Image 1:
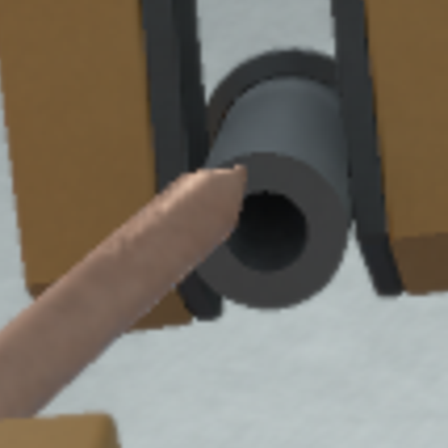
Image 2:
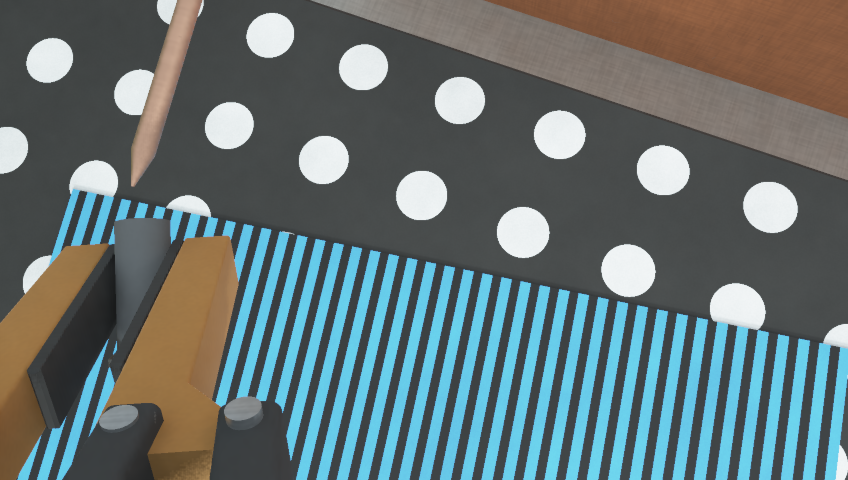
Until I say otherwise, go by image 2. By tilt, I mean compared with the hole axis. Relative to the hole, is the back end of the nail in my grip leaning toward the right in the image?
Yes
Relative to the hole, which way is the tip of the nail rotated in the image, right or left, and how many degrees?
Left, 17.3 degrees
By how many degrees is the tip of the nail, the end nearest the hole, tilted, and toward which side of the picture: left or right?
17.3° to the left
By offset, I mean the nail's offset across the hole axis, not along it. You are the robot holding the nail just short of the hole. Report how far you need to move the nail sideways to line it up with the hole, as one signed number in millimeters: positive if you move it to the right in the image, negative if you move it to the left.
+1.5 mm
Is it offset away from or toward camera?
Toward
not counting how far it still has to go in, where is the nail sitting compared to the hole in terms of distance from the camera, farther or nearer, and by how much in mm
nearer, 4.7 mm
